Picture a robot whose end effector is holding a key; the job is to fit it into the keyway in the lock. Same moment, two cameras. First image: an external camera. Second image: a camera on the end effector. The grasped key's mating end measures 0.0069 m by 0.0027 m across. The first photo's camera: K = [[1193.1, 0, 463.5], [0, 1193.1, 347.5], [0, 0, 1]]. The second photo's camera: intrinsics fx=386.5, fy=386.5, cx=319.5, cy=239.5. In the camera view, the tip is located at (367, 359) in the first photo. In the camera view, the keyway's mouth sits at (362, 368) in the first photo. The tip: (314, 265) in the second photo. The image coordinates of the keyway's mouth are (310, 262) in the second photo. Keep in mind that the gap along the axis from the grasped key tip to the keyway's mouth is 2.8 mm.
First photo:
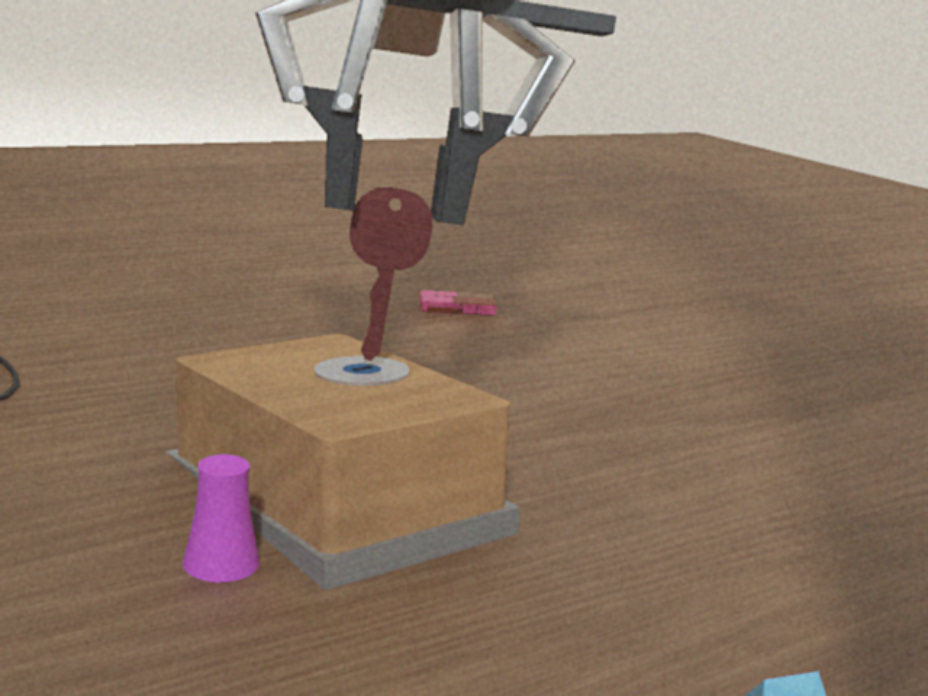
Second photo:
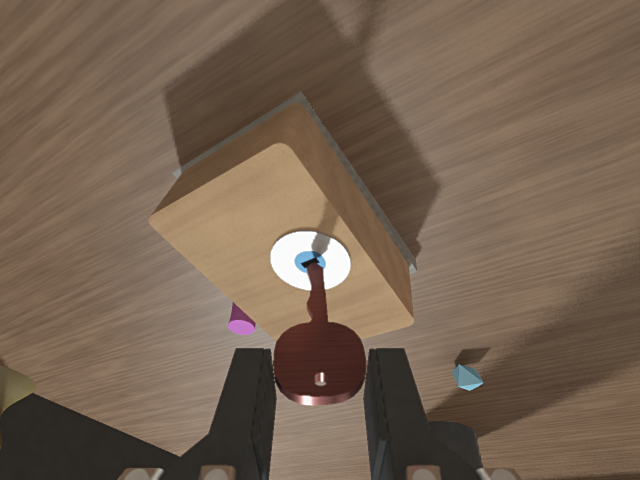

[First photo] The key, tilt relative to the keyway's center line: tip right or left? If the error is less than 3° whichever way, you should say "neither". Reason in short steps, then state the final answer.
Tip at (367, 359)
50 mm back along its center line: (394, 210)
If it were straight, that would be at (370, 209)
The difference has a component of 24.0 px right
At about 3.1 px/mm, that's 24.0 / 3.1 = 7.7 mm
Its back end leans asin(7.7 / 50) = 9° that way, so its tip points left
Final answer: left
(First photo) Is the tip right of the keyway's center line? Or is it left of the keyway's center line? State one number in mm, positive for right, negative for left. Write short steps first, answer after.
Tip at (367, 359), keyway at (362, 368)
Gap along the axis ≈ 2.8 mm
Pushed straight in, it lands at (367, 367)
Its miss has a component of 5.8 px right
Scale that way ≈ 3.03 px/mm
Offset = 5.8 / 3.03 = 1.9 mm
Final answer: 1.9
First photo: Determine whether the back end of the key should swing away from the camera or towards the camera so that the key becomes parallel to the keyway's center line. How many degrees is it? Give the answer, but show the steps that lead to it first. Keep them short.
If it were straight, the key would be seen about 74° from end-on
It's seen about 81° from end-on
Its back end leans 81 - 74 = 7° away from the camera, so its tip points towards the camera
Final answer: towards, 7°
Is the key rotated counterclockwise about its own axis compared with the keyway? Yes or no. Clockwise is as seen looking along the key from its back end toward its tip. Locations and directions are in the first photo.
no
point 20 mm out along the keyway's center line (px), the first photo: (362, 309)
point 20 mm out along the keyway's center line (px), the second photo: (302, 301)
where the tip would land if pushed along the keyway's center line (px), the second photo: (314, 261)
